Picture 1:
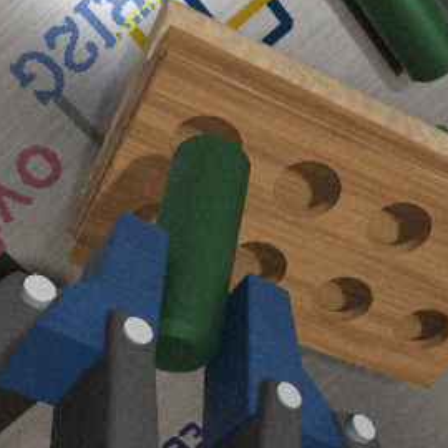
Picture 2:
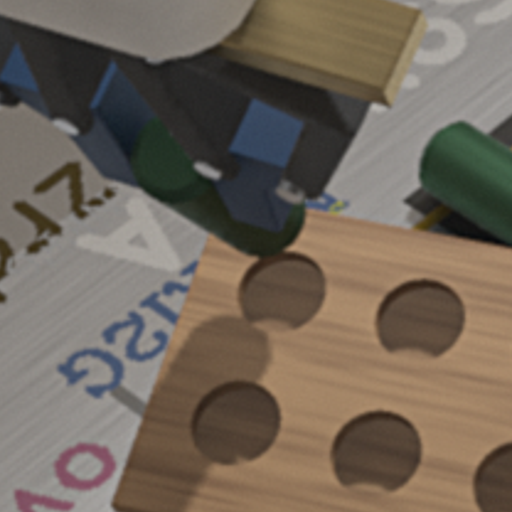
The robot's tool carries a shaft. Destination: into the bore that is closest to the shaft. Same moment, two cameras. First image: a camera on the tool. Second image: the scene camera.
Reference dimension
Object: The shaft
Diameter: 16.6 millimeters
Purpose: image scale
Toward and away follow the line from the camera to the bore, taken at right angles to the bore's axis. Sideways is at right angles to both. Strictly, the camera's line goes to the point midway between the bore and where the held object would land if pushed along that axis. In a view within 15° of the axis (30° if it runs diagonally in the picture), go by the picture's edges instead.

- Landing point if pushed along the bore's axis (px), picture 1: (214, 119)
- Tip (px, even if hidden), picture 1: (213, 157)
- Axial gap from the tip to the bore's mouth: 16 mm
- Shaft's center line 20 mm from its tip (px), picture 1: (197, 228)
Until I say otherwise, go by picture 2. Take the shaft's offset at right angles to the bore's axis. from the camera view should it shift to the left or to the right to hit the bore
to the left
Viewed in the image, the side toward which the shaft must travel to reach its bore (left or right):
Left
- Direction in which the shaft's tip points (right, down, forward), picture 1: [0.13, -0.78, 0.62]
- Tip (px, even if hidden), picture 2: (267, 216)
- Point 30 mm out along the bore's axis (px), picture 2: (246, 219)
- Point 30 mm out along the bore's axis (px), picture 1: (204, 222)
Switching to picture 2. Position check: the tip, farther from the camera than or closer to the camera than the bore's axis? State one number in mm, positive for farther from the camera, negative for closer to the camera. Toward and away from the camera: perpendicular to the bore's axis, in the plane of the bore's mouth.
7
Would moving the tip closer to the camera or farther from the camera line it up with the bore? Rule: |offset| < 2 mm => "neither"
Closer
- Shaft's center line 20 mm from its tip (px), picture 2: (230, 192)
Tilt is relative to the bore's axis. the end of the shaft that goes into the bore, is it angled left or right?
right
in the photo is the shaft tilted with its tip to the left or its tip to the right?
right
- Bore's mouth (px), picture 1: (206, 147)
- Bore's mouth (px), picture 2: (281, 291)
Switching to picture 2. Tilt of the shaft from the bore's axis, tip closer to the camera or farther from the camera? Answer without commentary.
Farther
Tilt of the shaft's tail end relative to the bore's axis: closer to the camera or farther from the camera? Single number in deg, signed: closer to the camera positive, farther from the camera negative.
10
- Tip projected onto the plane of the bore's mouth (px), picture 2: (286, 255)
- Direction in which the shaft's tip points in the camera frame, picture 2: [0.22, 0.18, 0.96]
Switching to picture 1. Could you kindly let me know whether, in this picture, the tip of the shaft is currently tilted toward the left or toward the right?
The tip is tilted toward the right.
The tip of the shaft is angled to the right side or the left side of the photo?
It is angled to the right side.
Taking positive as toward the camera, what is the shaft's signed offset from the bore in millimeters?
+7 mm
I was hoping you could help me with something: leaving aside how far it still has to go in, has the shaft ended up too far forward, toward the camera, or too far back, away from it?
forward
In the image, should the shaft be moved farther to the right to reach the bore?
No
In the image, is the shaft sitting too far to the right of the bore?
Yes
